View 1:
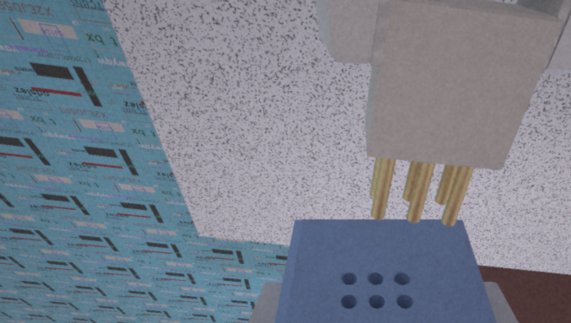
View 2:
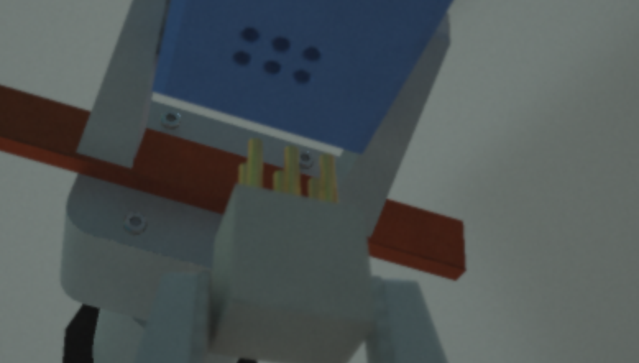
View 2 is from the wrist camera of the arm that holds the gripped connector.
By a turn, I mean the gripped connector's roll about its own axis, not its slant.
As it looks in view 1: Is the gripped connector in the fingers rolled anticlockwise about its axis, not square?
No
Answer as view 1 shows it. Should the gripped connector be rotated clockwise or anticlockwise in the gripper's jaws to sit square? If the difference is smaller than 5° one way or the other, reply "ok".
Anticlockwise
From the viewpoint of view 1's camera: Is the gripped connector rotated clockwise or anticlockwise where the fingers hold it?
Clockwise
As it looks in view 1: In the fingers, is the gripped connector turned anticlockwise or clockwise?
Clockwise
